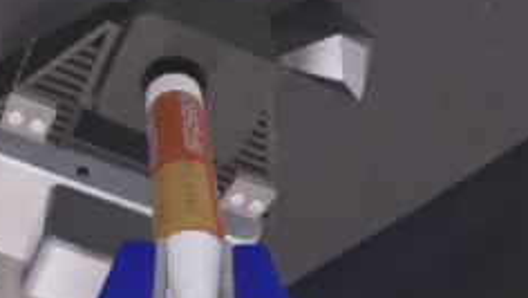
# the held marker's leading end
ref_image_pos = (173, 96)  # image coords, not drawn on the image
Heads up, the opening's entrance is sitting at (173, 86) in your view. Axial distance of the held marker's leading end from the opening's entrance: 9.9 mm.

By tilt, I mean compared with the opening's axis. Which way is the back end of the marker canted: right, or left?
It's canted right.
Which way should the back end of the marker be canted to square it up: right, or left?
It should be canted left.
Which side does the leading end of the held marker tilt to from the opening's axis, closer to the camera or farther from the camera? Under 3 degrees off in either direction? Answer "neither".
neither
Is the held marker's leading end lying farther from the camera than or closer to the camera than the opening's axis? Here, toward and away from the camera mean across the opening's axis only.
Closer
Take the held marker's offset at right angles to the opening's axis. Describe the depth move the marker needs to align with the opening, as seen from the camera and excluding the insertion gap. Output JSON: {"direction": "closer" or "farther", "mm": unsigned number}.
{"direction": "farther", "mm": 2.3}
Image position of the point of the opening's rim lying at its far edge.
(173, 114)
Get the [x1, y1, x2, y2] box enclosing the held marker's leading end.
[149, 74, 197, 116]
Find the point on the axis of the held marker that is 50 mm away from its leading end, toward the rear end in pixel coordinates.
(184, 197)
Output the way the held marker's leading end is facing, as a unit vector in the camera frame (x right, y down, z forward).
[-0.06, -0.54, 0.84]
